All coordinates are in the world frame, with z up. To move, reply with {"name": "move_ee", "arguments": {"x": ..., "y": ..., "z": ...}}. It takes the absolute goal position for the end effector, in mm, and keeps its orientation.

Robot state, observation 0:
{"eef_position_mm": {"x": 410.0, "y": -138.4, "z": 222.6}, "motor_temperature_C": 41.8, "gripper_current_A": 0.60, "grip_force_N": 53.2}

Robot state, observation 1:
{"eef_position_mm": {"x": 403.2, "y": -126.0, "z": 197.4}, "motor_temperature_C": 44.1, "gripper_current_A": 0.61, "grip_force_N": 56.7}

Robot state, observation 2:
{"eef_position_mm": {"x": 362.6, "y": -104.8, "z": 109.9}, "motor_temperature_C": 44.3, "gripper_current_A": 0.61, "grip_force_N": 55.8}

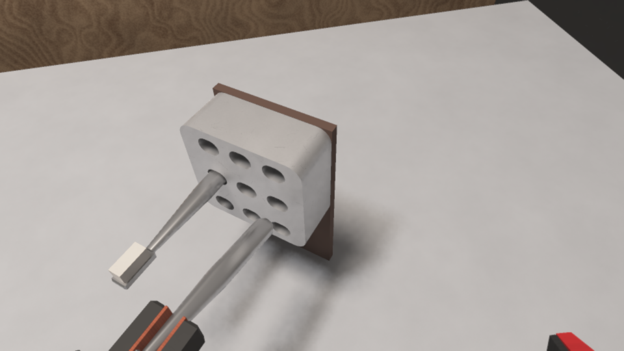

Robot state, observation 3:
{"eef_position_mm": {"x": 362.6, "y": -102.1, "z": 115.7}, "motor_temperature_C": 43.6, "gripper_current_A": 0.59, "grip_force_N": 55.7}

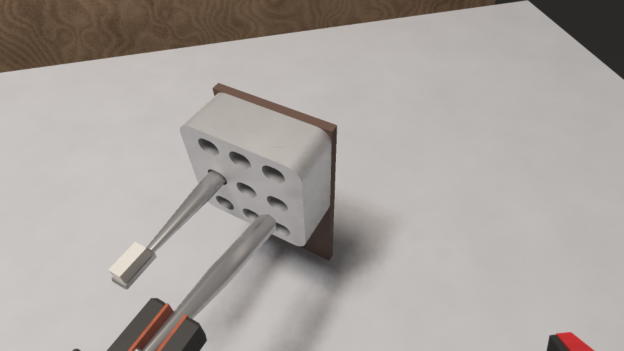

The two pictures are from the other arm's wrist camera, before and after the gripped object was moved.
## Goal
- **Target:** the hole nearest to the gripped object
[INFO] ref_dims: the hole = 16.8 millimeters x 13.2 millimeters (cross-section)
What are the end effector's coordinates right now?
{"x": 362.6, "y": -102.1, "z": 115.7}
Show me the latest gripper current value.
0.59 A
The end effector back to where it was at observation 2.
{"name": "move_ee", "arguments": {"x": 362.6, "y": -104.8, "z": 109.9}}
